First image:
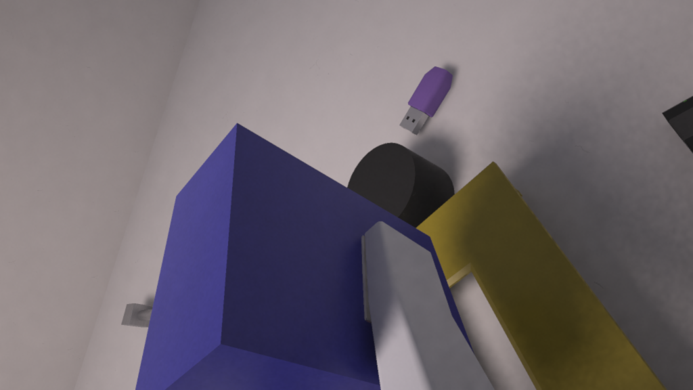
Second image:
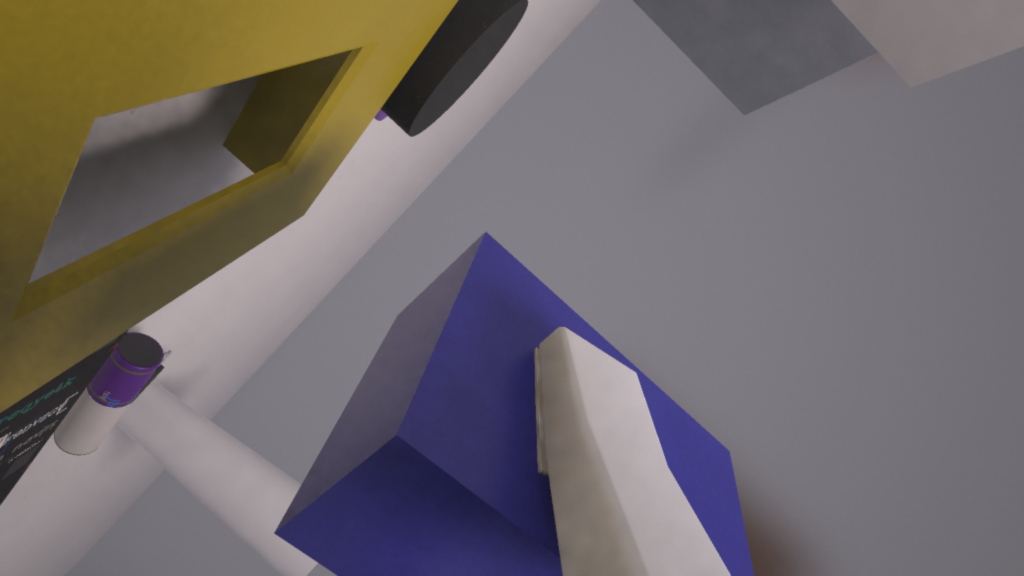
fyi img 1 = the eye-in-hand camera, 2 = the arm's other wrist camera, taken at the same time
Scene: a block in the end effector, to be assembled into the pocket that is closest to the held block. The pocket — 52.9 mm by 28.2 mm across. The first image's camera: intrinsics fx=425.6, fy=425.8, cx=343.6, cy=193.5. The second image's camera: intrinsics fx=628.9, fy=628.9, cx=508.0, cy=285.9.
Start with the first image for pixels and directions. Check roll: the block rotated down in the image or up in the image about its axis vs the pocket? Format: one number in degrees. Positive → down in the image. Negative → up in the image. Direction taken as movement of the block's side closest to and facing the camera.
2
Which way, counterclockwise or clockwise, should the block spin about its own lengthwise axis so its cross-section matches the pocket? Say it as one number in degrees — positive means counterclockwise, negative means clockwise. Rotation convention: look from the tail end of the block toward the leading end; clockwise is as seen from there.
2
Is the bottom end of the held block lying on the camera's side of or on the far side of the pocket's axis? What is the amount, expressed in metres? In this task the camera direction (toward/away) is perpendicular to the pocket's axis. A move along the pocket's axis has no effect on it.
camera's side, 0.0063 m
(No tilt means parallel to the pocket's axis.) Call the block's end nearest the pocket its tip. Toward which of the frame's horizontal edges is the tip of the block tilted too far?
Toward the bottom edge
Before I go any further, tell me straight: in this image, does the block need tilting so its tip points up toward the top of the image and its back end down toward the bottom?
Yes
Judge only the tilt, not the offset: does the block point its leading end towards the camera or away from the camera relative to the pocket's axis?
towards
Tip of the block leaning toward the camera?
Yes
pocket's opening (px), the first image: (472, 358)
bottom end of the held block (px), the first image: (419, 334)
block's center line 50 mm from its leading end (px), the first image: (268, 276)
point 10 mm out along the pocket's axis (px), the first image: (455, 356)
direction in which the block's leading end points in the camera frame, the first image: [0.73, 0.42, 0.54]
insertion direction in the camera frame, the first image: [0.74, 0.31, 0.60]
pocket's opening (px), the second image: (229, 155)
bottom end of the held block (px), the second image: (397, 357)
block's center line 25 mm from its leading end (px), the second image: (515, 452)
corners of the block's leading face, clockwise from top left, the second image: (397, 315), (485, 231), (396, 434), (273, 533)
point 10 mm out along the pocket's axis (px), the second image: (285, 205)
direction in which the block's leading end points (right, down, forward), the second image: [-0.73, -0.64, -0.24]
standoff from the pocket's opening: 0.0365 m
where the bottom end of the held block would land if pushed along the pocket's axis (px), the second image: (208, 192)
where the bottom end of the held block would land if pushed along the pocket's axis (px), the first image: (490, 347)
